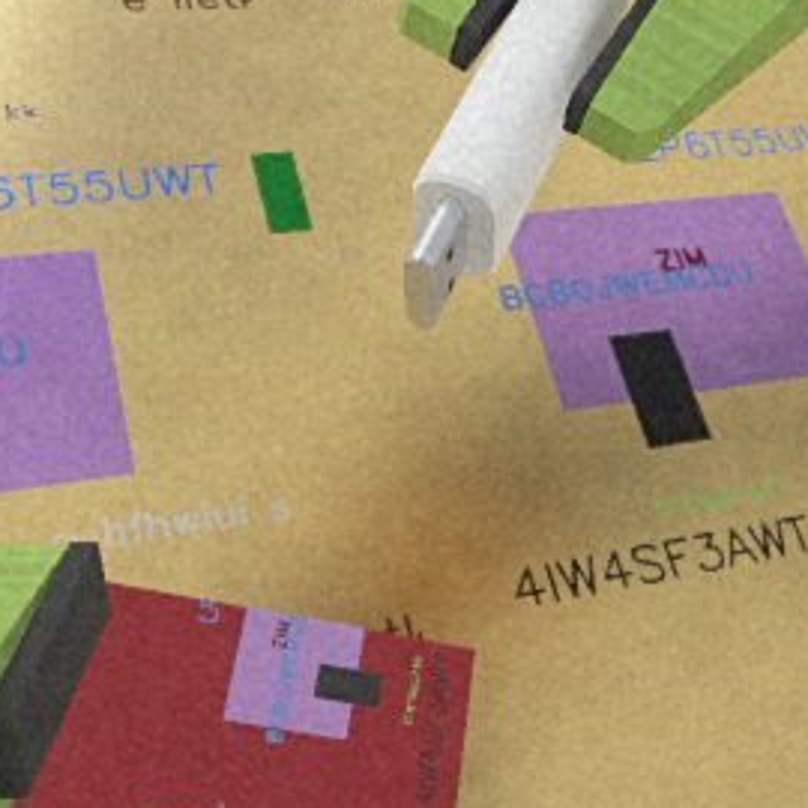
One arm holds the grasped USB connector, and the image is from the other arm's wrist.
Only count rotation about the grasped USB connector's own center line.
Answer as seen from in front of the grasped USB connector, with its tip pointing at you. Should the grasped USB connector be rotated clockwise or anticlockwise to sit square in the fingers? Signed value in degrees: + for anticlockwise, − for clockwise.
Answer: -14
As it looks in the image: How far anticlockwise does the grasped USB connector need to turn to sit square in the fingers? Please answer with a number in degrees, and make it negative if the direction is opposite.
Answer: -14
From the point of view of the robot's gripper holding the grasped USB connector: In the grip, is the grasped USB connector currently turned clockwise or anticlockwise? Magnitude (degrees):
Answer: clockwise, 14°
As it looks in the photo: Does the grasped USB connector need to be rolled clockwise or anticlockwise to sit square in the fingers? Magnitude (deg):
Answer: clockwise, 14°
